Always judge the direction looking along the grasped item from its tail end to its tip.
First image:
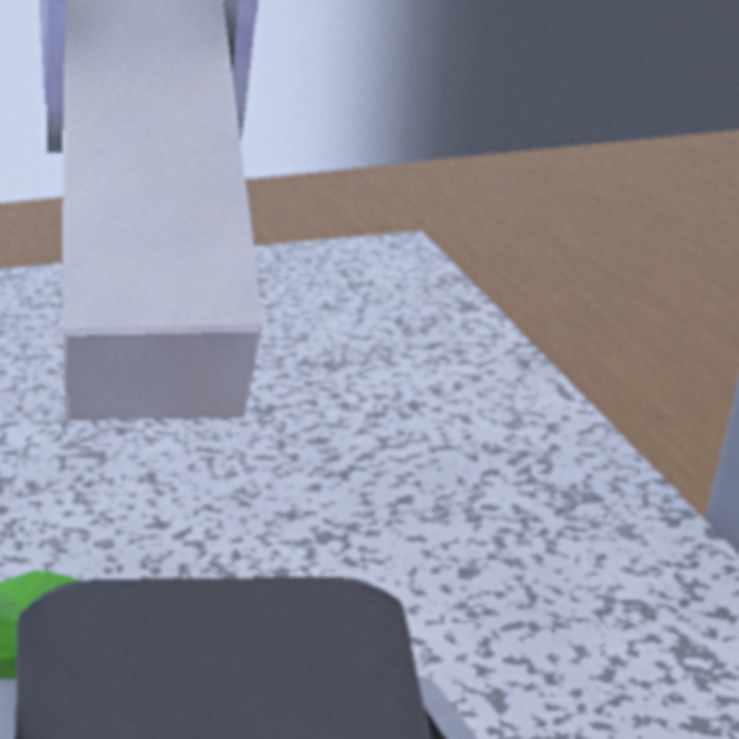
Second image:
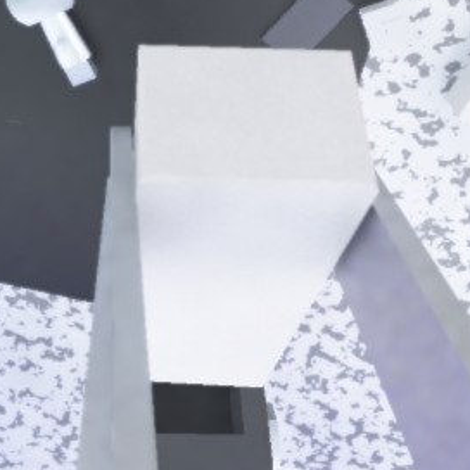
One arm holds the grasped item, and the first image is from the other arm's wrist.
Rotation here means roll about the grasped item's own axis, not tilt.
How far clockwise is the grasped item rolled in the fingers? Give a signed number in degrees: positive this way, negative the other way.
3
